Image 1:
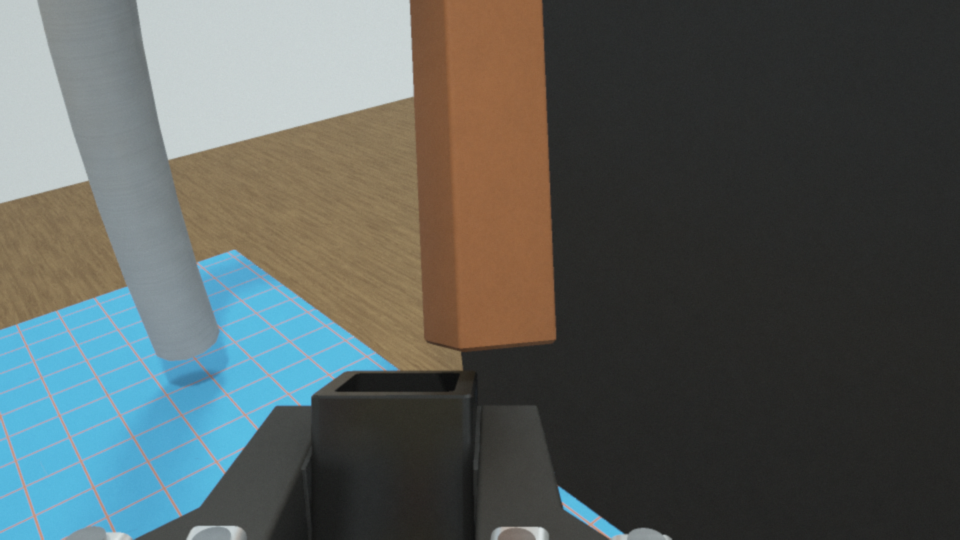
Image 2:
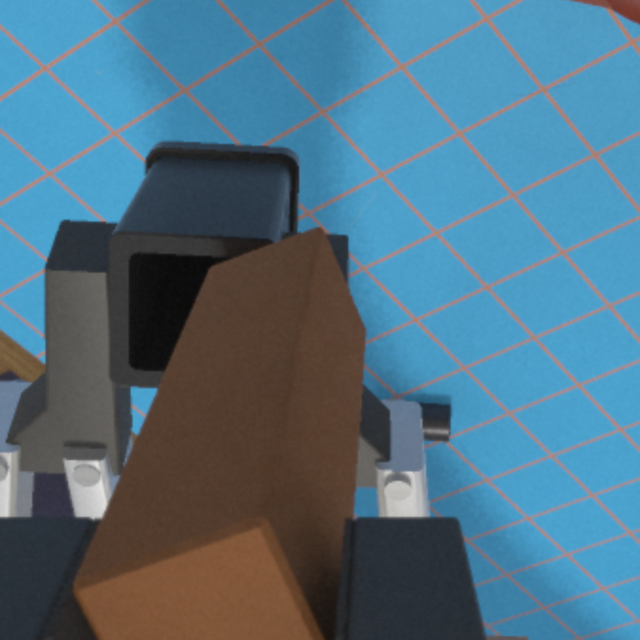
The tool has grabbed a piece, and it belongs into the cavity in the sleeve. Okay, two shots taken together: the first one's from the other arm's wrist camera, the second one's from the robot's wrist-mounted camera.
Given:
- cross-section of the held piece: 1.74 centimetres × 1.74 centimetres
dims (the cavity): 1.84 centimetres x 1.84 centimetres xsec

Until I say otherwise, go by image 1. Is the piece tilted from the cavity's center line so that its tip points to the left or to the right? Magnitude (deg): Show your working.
Tip at (488, 343)
50 mm back along its center line: (475, 48)
If it were straight, that would be at (486, 48)
The difference has a component of 10.6 px to the left
At about 5.9 px/mm, that's 10.6 / 5.9 = 1.8 mm
Its rear end leans asin(1.8 / 50) = 2° that way, so its tip points to the right
Final answer: 2° right
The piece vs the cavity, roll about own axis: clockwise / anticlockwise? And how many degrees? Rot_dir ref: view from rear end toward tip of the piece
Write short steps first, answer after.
Across its tip, its midline runs from (444, 347) to (530, 339)
Matched to the cavity, that would run from (441, 345) to (535, 341)
So it's rolled about 25° anticlockwise
Final answer: 25° anticlockwise
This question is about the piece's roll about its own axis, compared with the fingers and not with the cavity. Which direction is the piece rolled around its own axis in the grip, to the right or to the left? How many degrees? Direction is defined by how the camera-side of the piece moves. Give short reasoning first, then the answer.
Across its tip, its midline runs from (444, 347) to (530, 339)
Square in the fingers, that would run from (441, 345) to (535, 341)
So it's rolled about 21° to the right
Final answer: 21° right
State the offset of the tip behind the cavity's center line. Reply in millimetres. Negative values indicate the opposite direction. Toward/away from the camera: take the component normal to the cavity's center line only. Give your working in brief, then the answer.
Image 1: tip at (488, 343), cavity at (401, 381)
Image 2: tip at (288, 300), cavity at (191, 314)
Let g be the gap along the axis, d the offset away from image 1's camera, and s the offset to the right in image 1
s ≈ 14.5 mm
In image 1 it looks 6.1 mm out along the axis: 0.99 g + 0.17 d - 0.01 s = 6.1
In image 2 it looks -6.0 mm out along the axis: 0.36 g - 0.88 d - 0.31 s = -6.0
Solving: g = 5.6 mm, d = 4.0 mm
Final answer: 4.0
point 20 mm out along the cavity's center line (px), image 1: (400, 259)
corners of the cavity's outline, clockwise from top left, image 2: (129, 251), (257, 258), (252, 376), (128, 369)
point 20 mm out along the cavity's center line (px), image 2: (175, 367)
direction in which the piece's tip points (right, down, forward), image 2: [0.02, -0.31, 0.95]
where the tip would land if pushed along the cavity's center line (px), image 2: (290, 287)
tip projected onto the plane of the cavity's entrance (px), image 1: (488, 376)
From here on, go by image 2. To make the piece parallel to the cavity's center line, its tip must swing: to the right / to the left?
left
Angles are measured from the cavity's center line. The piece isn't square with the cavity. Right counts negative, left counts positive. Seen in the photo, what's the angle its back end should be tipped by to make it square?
-2°
